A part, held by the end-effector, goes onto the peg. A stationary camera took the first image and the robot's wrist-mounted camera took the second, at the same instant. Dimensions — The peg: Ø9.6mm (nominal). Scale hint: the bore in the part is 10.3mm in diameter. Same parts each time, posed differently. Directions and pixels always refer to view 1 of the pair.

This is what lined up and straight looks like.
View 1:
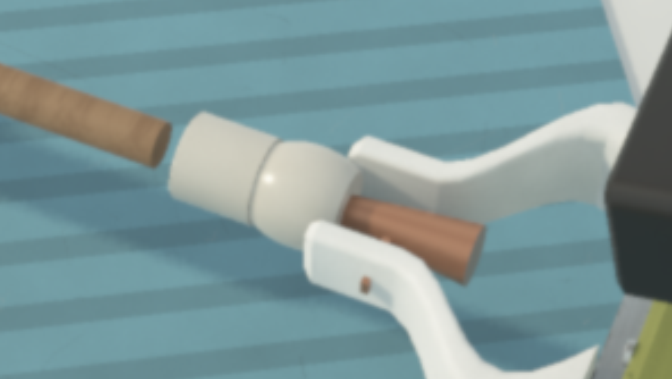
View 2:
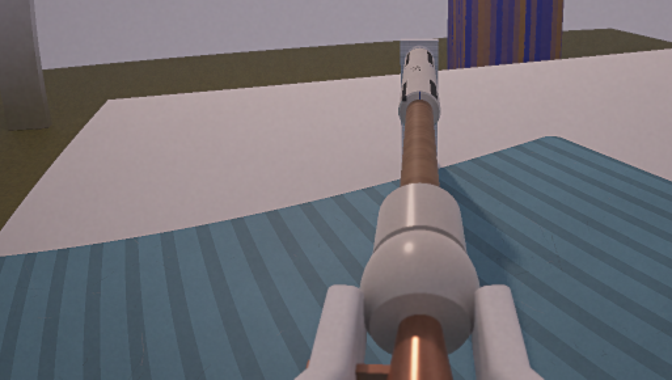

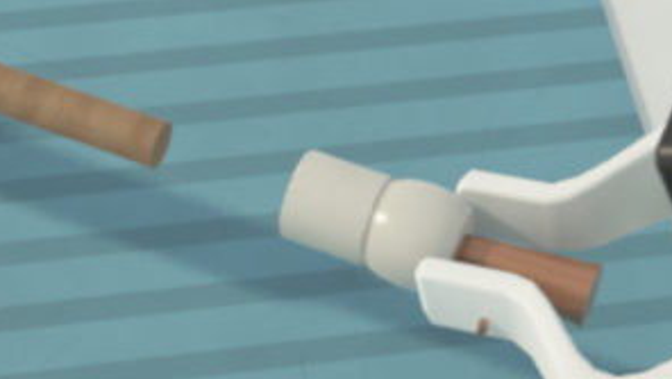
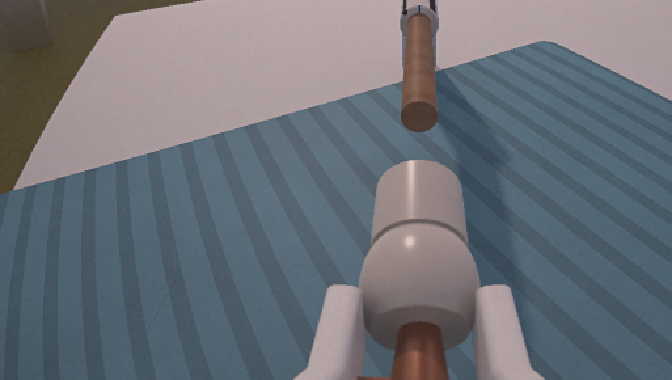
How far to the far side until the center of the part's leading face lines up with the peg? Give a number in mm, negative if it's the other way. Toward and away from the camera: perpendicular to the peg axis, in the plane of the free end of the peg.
0.0
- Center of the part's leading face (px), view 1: [297, 193]
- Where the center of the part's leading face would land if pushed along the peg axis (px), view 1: [161, 145]
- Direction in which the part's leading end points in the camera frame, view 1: [-0.93, -0.29, 0.25]
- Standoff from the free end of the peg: 28.8 mm

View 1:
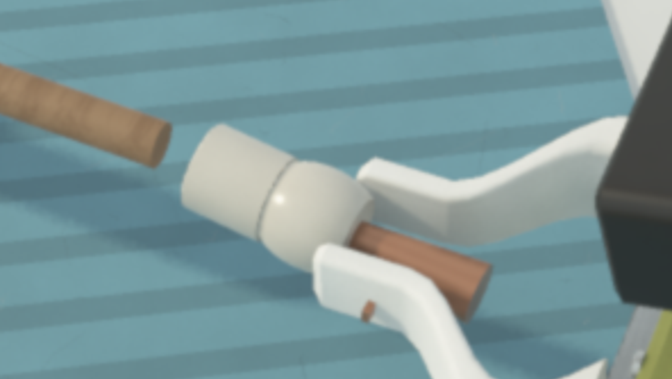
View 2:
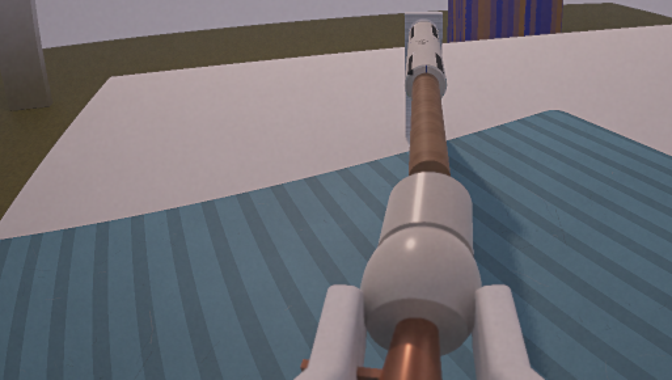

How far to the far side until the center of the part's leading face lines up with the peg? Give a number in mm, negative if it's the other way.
-1.2
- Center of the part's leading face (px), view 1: [203, 165]
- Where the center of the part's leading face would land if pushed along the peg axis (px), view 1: [161, 150]
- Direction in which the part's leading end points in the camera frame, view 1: [-0.89, -0.38, 0.27]
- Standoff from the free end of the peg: 8.9 mm

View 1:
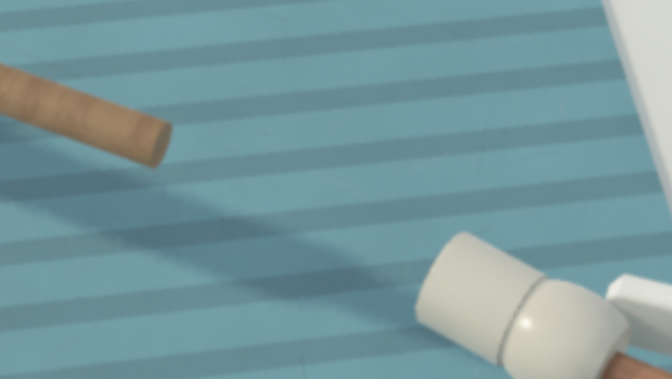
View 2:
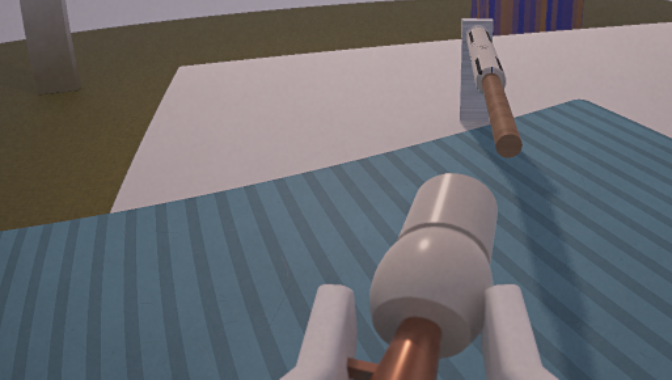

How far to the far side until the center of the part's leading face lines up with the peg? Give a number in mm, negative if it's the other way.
28.7
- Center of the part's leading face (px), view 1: [441, 276]
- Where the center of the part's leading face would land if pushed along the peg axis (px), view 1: [107, 157]
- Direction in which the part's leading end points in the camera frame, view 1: [-0.84, -0.41, 0.35]
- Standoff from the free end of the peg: 65.1 mm

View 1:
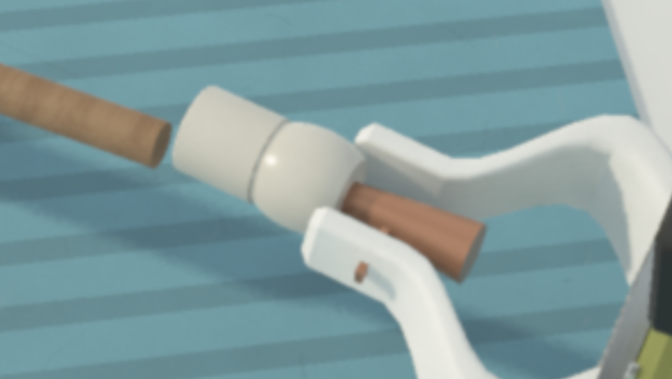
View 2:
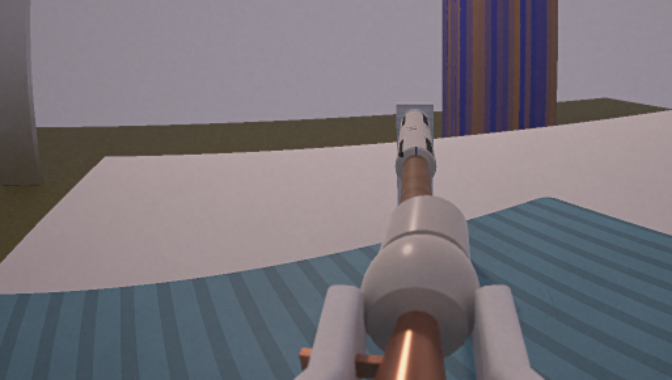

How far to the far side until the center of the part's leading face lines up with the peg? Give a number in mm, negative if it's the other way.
3.7
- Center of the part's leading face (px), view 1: [194, 127]
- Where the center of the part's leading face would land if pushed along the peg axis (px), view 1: [165, 117]
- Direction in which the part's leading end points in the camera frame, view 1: [-0.89, -0.37, 0.26]
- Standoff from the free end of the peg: 6.2 mm
